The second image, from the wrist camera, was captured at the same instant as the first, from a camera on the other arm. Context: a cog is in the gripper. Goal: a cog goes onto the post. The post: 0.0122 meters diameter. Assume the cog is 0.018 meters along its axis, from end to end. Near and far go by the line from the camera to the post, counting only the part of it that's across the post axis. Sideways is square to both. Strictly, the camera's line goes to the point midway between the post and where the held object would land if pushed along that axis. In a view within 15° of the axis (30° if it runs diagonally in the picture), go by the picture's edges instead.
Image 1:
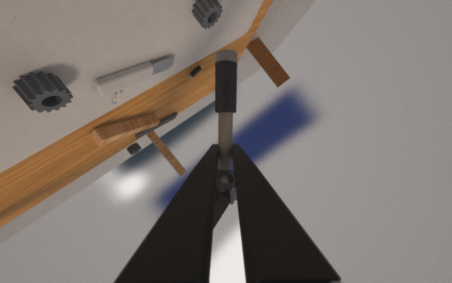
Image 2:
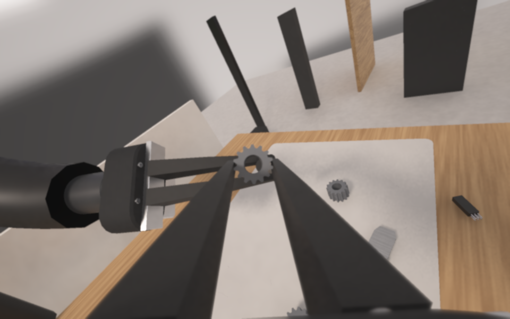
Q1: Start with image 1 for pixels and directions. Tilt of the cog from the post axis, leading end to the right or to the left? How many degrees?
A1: right, 11 deg
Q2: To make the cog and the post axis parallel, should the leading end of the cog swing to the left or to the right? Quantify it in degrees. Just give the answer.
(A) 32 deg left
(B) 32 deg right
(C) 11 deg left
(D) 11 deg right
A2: C
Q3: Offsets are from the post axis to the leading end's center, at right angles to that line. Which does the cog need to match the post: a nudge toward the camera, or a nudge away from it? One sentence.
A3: It needs a nudge away from the camera.
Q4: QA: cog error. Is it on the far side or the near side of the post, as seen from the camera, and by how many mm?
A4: Near side, 6 mm
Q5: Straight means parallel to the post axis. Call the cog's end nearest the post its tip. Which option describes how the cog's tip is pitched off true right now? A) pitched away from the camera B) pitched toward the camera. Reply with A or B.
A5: B
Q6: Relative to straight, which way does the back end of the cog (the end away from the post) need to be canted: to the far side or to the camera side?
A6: Camera side
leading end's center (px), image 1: (225, 177)
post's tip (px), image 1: (225, 168)
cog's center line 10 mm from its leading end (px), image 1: (223, 186)
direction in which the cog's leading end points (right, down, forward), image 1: [0.20, -0.87, -0.45]
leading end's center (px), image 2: (253, 164)
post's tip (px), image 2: (262, 165)
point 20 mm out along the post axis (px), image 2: (254, 161)
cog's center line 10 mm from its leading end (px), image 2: (253, 164)
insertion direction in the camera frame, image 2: [0.35, 0.20, 0.92]
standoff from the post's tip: 7 mm
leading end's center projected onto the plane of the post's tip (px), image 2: (255, 166)
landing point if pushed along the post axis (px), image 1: (225, 170)
